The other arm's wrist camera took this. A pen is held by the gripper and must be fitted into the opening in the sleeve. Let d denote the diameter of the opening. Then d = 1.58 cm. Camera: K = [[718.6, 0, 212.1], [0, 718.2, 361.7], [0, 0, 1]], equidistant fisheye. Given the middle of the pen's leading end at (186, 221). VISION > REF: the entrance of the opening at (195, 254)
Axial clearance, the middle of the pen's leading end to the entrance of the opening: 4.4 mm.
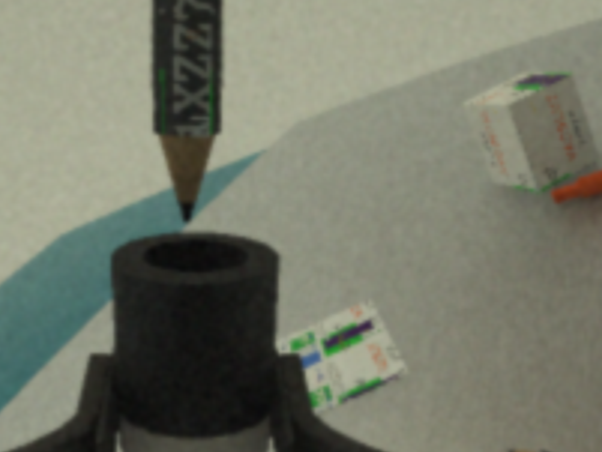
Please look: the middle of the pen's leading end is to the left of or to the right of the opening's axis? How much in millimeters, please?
Left, 1 mm
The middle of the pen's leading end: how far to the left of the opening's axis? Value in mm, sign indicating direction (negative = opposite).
+1
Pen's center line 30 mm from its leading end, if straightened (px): (187, 18)
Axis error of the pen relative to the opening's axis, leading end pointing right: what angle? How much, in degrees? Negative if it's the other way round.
0
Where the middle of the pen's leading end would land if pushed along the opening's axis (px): (186, 250)
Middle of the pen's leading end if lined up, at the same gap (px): (195, 225)
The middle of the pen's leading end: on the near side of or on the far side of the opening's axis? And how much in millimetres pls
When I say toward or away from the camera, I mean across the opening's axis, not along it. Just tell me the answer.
Far side, 2 mm
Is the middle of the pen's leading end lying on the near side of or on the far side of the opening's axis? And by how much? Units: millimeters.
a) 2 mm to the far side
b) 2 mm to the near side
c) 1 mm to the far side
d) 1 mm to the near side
a
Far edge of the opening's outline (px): (194, 239)
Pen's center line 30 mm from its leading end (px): (187, 18)
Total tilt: 0 degrees
